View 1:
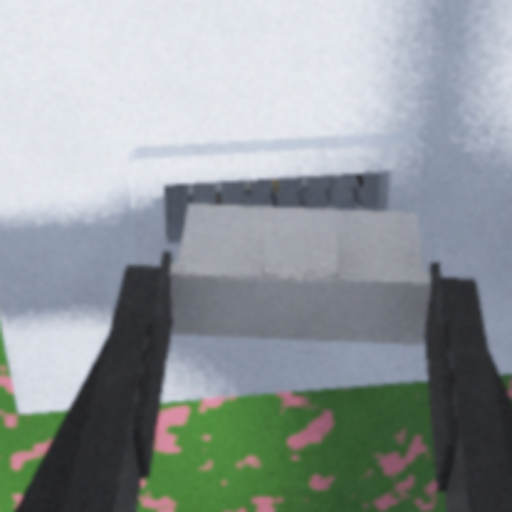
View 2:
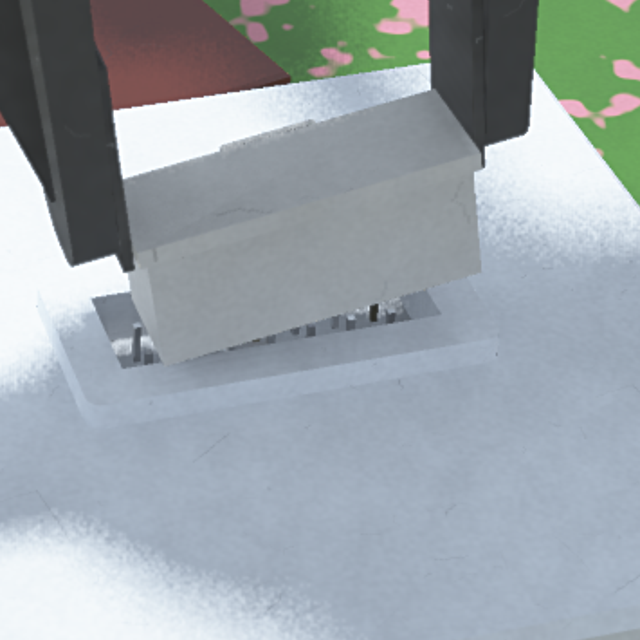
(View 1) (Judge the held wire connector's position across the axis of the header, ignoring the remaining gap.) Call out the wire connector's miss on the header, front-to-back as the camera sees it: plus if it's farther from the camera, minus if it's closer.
+3.0 mm
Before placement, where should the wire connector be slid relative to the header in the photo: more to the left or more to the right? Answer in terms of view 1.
It should be slid more to the left.
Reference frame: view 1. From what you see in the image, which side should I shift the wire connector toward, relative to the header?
The left
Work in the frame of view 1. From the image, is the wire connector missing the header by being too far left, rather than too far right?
No
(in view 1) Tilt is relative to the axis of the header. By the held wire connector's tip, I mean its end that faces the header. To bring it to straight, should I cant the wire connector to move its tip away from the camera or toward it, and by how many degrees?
Tip toward the camera, 2°
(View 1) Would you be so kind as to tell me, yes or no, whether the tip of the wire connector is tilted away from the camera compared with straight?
Yes
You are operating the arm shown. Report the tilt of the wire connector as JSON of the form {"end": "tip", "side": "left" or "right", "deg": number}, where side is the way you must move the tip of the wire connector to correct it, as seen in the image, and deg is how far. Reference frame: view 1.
{"end": "tip", "side": "left", "deg": 9}
